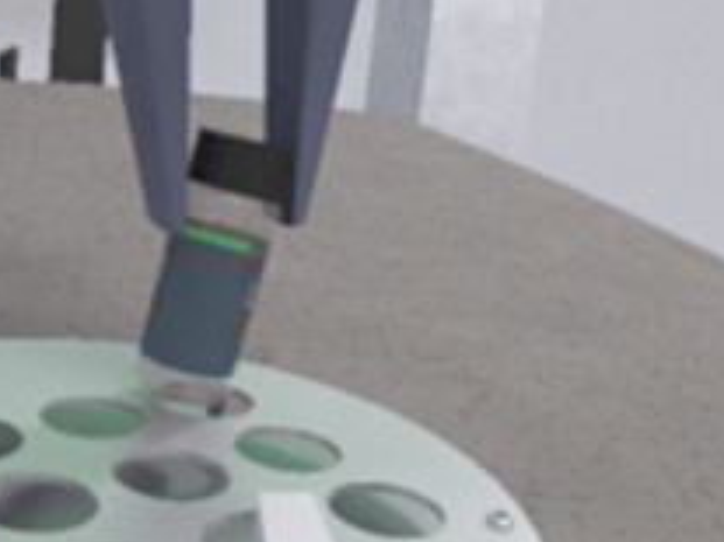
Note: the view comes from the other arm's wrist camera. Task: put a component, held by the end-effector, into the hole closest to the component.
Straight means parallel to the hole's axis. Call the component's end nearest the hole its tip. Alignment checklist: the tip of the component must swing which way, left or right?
right
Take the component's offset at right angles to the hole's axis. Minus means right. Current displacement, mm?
6.4 mm
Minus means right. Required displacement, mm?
-6.4 mm
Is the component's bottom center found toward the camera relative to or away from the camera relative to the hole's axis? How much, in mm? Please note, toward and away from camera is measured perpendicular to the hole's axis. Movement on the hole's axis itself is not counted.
Unclear from this view: somewhere between 6.0 mm toward and 4.0 mm away. I'd look again from closer, or from another side.
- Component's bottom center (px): (178, 388)
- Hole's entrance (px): (204, 398)
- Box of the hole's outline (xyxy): [154, 380, 254, 418]
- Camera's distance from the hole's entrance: 24.9 cm
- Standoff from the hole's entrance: 2.9 mm
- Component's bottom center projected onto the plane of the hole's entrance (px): (177, 399)
